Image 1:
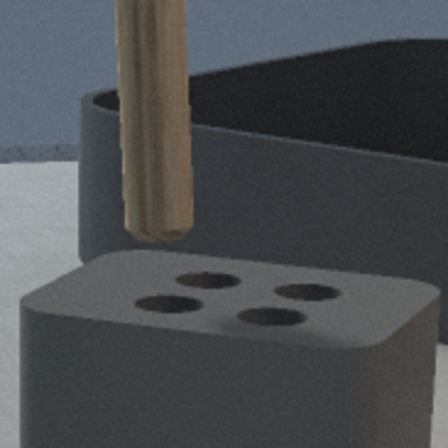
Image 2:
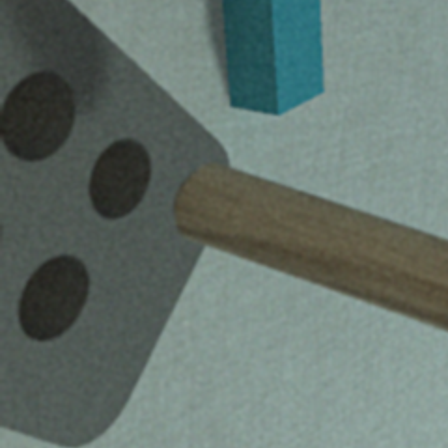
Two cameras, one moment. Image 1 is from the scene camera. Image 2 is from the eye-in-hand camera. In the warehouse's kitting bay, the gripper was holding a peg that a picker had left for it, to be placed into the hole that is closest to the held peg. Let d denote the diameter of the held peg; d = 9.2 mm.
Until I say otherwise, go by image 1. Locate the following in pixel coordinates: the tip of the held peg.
(160, 238)
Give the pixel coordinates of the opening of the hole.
(169, 304)
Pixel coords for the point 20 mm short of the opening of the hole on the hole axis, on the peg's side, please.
(172, 158)
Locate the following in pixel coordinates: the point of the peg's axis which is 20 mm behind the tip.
(153, 88)
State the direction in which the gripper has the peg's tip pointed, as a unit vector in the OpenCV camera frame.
[0.05, 0.97, 0.24]
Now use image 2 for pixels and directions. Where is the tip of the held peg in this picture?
(191, 196)
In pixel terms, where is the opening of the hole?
(121, 178)
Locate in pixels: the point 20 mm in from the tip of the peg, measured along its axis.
(341, 248)
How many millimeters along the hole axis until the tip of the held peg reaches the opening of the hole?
8.9 mm
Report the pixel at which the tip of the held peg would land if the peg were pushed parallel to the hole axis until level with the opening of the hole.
(129, 182)
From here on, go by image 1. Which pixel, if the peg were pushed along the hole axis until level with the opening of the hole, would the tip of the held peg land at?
(158, 303)
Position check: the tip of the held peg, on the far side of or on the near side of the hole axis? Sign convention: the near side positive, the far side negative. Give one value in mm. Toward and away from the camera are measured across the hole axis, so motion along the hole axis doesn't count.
-0.4
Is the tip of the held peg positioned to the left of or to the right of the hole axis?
Left
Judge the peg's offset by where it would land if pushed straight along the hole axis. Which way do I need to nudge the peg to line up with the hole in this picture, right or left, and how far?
Right, 1.4 mm
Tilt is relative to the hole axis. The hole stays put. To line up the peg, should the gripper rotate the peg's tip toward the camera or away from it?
Rotate the tip 6° away from the camera.
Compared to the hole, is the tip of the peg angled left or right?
Right.
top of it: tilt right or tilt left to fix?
right
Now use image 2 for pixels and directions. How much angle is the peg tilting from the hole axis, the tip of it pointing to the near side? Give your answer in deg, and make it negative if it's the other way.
4
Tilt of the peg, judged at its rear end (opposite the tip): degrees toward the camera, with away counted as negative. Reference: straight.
-4°
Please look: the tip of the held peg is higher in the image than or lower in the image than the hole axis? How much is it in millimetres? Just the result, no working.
0.3 mm lower
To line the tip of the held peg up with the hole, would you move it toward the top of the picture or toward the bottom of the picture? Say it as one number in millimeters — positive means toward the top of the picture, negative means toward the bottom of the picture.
0.3
